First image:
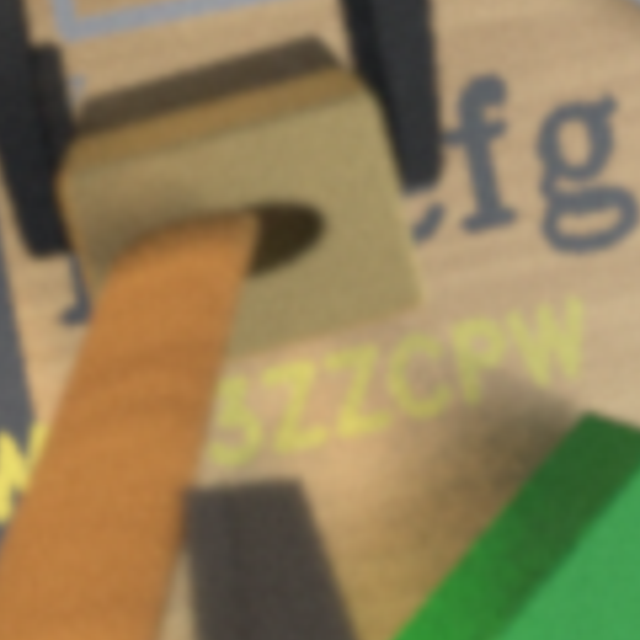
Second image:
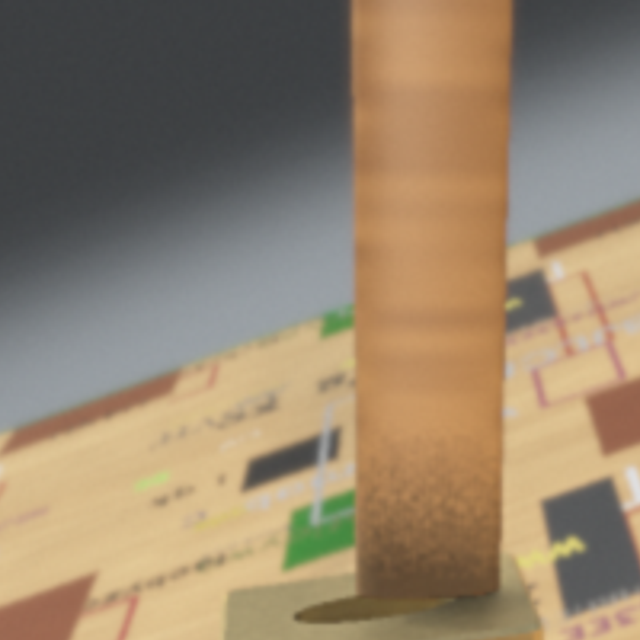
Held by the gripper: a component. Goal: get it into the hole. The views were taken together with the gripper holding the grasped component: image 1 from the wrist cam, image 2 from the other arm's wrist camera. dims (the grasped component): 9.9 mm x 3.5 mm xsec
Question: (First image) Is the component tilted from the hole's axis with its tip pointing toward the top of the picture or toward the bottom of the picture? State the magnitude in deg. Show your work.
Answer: Tip at x=185, y=243
50 mm back along its center line: x=91, y=537
If it were straight, that would be at x=199, y=407
The difference has a component of 133.1 px toward the bottom of the picture
At about 21.32 px/mm, that's 133.1 / 21.32 = 6.2 mm
Its tail end leans asin(6.2 / 50) = 7° that way, so its tip points toward the top of the picture
Answer: 7° up
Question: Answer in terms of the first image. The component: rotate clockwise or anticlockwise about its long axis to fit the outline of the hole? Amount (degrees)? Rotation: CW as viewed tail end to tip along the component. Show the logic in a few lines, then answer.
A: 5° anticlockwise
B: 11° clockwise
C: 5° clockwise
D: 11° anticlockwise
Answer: Across its tip, its midline runs from x=116, y=268 to x=253, y=219
Matched to the hole, that would run from x=114, y=261 to x=256, y=225
So it's rolled about 5° anticlockwise
Answer: C
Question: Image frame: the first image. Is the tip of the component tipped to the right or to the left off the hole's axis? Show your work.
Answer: Tip at x=185, y=243
50 mm back along its center line: x=91, y=537
If it were straight, that would be at x=199, y=407
The difference has a component of 107.5 px to the left
At about 21.31 px/mm, that's 107.5 / 21.31 = 5.0 mm
Its tail end leans asin(5.0 / 50) = 6° that way, so its tip points to the right
Answer: Right
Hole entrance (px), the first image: x=244, y=243
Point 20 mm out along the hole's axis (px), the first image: x=256, y=295
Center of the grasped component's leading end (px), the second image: x=428, y=593
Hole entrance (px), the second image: x=375, y=605
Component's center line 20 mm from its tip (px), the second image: x=431, y=292
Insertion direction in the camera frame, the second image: [0.10, 0.92, 0.39]
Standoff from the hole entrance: 0.8 mm
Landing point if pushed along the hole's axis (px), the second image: x=430, y=604
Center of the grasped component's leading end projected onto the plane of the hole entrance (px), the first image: x=184, y=241
